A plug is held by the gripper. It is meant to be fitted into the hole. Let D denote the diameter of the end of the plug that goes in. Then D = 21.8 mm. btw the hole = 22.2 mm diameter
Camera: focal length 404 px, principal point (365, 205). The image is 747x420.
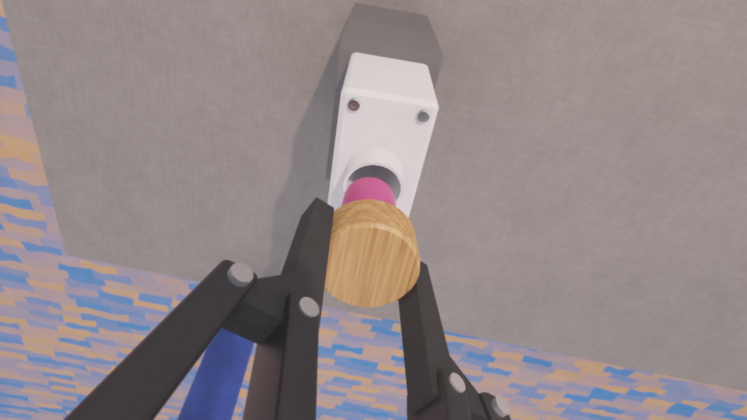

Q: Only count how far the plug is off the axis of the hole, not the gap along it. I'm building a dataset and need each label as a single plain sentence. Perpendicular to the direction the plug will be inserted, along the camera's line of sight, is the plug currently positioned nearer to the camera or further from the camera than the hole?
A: It is positioned nearer to the camera.

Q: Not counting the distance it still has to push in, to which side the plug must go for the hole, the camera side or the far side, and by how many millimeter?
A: To the far side, 1 mm.

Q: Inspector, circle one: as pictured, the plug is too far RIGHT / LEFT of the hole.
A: Left

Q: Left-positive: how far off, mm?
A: 1 mm

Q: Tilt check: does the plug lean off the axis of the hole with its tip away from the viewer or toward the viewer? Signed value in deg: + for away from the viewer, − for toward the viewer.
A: 7

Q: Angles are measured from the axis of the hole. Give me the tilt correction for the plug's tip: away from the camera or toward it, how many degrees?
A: Toward the camera, 7°

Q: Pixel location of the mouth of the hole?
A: (373, 188)

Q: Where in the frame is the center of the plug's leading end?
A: (368, 200)

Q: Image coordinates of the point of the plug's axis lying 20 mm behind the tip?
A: (368, 227)

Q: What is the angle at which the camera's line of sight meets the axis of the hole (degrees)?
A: 33

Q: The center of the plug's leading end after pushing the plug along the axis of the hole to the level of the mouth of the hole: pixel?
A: (369, 186)
